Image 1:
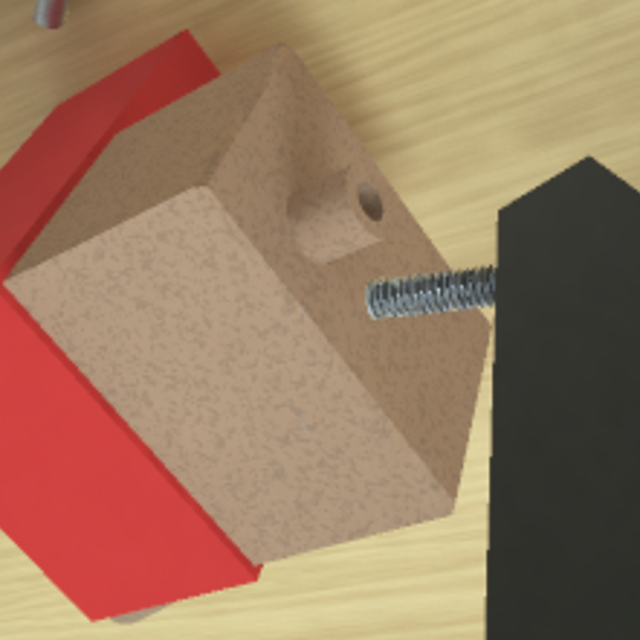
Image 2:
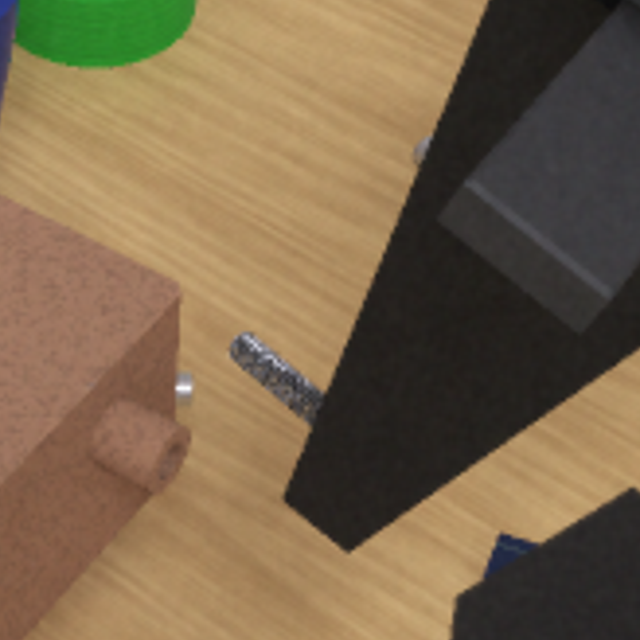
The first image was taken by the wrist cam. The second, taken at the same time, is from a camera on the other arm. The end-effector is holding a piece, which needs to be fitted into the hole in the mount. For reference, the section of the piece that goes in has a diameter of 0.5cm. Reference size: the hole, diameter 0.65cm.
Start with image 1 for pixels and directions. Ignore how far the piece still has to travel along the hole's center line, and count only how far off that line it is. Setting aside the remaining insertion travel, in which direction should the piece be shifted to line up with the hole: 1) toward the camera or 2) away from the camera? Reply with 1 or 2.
2

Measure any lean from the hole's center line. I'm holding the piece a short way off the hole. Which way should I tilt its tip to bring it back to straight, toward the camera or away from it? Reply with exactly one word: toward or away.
away

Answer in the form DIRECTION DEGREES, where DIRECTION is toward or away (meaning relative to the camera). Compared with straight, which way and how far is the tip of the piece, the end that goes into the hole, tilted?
toward 7.0

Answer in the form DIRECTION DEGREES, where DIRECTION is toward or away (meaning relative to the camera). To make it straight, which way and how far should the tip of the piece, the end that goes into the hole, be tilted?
away 7.0

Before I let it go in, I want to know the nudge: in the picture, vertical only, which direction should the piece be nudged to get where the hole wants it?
Up

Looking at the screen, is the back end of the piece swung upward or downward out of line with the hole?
downward

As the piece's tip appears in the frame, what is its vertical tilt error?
Tip tilted up

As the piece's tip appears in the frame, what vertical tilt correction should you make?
Tip tilted down
